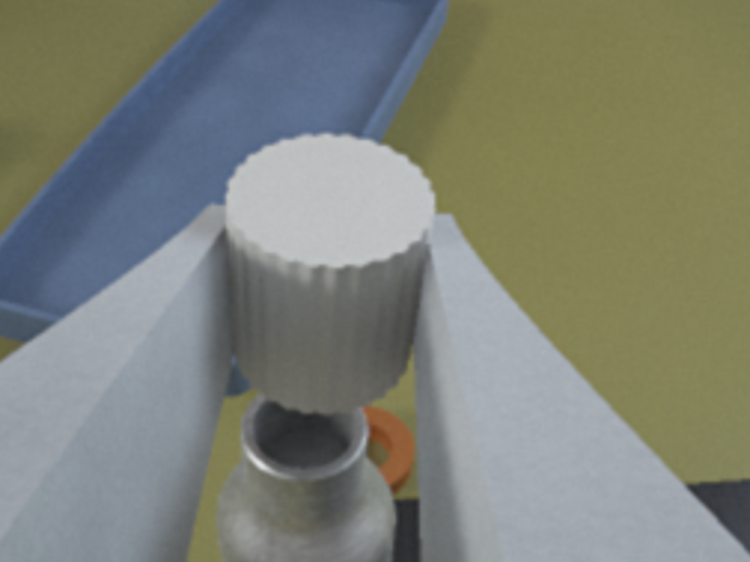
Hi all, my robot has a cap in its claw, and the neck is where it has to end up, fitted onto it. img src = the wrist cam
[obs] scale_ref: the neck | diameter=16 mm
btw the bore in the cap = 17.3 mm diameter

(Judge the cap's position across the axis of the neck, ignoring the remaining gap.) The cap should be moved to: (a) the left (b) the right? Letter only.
a
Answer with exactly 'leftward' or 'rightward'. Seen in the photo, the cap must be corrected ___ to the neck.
leftward
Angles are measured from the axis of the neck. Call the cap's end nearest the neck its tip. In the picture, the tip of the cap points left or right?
left
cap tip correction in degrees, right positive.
2
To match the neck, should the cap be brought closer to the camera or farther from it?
Closer
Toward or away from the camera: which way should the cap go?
Toward the camera
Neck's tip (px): (303, 426)
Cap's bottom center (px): (322, 343)
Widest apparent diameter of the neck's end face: 127 px
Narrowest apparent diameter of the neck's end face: 100 px
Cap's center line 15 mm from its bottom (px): (327, 250)
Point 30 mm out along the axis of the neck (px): (301, 245)
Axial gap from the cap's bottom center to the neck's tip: 11.6 mm
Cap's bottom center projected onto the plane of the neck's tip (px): (321, 405)
